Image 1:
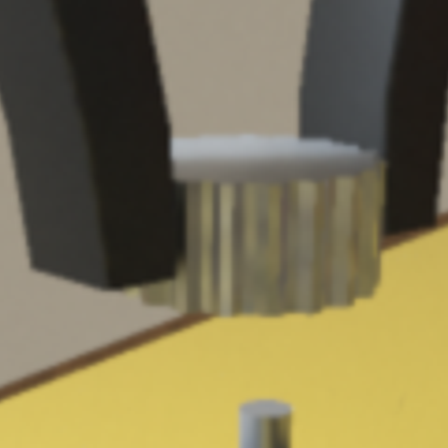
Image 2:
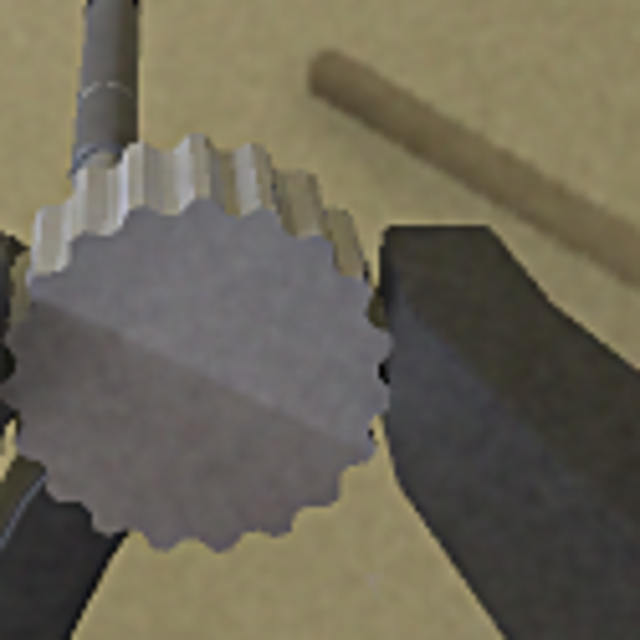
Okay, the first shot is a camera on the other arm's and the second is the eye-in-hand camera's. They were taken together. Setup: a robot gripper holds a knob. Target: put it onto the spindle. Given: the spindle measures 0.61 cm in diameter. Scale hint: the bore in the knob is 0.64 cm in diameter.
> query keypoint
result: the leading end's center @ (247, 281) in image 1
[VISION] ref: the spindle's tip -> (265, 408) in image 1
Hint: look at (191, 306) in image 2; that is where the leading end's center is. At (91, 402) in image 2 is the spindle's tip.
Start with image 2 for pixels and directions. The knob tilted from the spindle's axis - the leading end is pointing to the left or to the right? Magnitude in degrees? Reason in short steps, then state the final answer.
Leading end at (191, 306)
10 mm back along its center line: (195, 355)
If it were straight, that would be at (194, 352)
The difference has a component of 0.8 px to the right
At about 11.97 px/mm, that's 0.8 / 11.97 = 0.1 mm
Its back end leans asin(0.1 / 10) = 1° that way, so its leading end points to the left
So: 1° left
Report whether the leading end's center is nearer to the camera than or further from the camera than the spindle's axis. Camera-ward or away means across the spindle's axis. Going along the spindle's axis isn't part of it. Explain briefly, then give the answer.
Image 2: leading end at (191, 306), spindle at (91, 402)
Image 1: leading end at (247, 281), spindle at (265, 408)
Let g be the gap along the axis, d the offset away from image 2's camera, and s the offset to the right in image 2
s ≈ 9.1 mm
In image 2 it looks -8.9 mm out along the axis: 0.43 g + 0.9 d - 0.05 s = -8.9
In image 1 it looks 15.5 mm out along the axis: 0.95 g - 0.25 d + 0.21 s = 15.5
Solving: g = 10.5 mm, d = -14.4 mm
So: nearer
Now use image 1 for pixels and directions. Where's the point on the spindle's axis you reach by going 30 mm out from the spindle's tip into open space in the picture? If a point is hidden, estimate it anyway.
(265, 143)
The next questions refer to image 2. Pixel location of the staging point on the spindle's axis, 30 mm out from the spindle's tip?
(82, 559)
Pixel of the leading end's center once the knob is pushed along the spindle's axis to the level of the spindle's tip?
(189, 262)
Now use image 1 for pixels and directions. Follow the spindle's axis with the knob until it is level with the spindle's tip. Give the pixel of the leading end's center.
(247, 364)
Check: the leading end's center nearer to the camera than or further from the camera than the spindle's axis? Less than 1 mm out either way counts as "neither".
further
